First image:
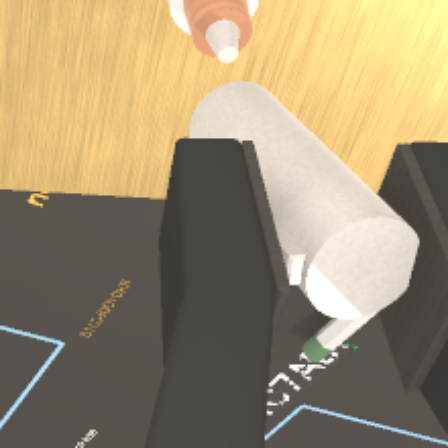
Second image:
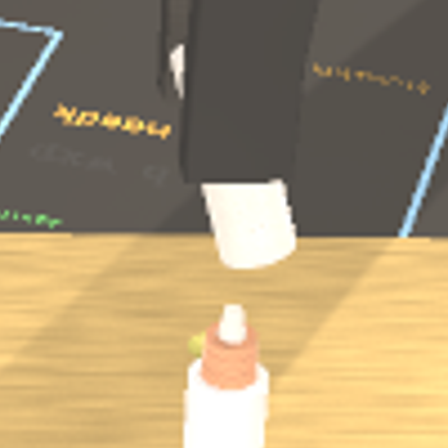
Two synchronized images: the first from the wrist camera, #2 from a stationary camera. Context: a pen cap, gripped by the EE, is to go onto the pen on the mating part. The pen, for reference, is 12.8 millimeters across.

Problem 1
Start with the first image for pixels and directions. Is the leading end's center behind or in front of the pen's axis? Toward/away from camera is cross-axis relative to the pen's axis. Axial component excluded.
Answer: behind
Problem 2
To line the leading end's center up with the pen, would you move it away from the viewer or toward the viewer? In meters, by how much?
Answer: toward, 0.004 m
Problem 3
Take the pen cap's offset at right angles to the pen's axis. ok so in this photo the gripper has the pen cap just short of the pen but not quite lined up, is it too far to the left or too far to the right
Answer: too far to the left
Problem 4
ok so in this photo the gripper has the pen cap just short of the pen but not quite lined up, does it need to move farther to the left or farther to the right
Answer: farther to the right
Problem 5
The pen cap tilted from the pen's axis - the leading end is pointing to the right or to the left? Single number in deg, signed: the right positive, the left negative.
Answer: -15.4
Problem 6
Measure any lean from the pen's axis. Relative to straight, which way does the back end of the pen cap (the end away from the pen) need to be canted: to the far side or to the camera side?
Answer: Far side
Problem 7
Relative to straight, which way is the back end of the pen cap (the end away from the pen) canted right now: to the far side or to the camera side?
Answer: Camera side
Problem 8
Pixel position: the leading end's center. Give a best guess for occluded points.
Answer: (232, 123)
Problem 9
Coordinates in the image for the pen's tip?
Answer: (227, 54)
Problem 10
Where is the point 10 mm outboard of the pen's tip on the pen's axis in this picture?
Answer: (236, 87)
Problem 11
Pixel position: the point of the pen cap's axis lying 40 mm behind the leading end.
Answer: (339, 242)
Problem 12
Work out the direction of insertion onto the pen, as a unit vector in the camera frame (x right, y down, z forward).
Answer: [0.01, -0.69, 0.73]
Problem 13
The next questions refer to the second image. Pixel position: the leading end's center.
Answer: (258, 252)
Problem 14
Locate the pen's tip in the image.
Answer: (233, 308)
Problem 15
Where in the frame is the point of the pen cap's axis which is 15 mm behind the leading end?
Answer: (243, 188)
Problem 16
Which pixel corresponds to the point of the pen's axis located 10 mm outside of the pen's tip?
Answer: (237, 269)
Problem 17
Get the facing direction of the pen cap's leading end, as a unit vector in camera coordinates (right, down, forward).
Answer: [0.21, 0.84, 0.49]
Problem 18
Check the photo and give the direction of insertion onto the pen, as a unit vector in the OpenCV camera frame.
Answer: [-0.08, 0.78, 0.62]
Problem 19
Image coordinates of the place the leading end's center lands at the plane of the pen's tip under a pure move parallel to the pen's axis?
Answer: (254, 309)
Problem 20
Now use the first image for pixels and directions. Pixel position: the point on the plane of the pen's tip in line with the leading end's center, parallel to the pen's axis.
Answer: (220, 73)
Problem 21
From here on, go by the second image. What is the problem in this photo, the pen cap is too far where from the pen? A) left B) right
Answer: B
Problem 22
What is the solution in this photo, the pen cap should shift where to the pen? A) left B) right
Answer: A
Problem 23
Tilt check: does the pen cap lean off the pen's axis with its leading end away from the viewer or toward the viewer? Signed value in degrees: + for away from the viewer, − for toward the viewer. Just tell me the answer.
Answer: -8.0
